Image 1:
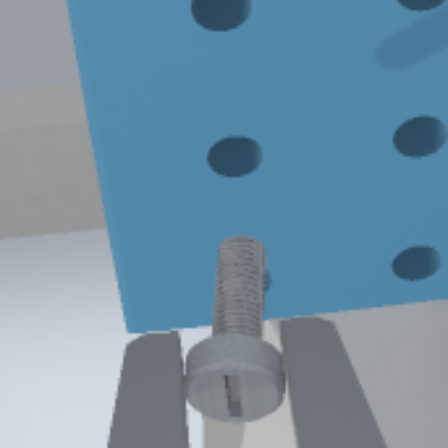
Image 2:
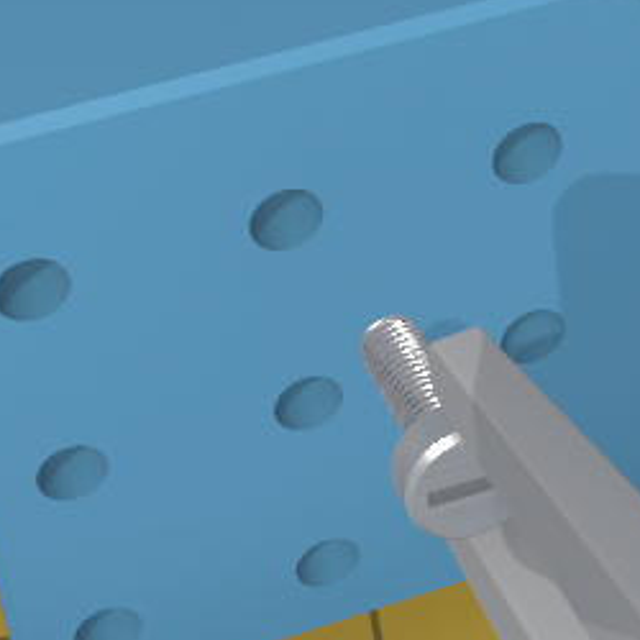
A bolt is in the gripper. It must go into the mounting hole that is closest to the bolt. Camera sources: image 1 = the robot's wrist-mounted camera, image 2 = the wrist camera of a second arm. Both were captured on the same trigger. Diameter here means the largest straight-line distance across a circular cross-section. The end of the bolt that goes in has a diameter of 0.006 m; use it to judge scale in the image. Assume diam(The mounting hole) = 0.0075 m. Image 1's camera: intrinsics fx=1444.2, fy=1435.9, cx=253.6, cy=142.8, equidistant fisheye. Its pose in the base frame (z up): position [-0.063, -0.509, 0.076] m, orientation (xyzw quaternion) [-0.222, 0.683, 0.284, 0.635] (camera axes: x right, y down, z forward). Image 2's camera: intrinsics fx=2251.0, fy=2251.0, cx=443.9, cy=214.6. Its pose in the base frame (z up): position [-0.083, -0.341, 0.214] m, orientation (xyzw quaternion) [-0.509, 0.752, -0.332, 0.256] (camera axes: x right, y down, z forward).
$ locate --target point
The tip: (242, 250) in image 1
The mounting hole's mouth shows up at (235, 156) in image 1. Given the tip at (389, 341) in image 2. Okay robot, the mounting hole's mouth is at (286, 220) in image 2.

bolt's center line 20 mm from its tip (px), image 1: (234, 380)
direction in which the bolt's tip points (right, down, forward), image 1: [0.04, -0.68, 0.73]
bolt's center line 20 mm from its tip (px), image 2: (463, 471)
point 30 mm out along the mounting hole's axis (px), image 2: (390, 426)
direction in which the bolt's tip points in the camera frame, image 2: [-0.33, -0.49, 0.81]
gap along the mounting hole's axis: 21 mm
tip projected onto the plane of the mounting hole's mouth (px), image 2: (318, 206)
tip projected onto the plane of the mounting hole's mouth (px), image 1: (228, 139)
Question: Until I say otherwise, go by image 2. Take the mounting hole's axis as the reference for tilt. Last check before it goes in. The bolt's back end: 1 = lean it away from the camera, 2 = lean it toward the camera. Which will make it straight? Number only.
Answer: 1
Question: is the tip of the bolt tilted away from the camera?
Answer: yes
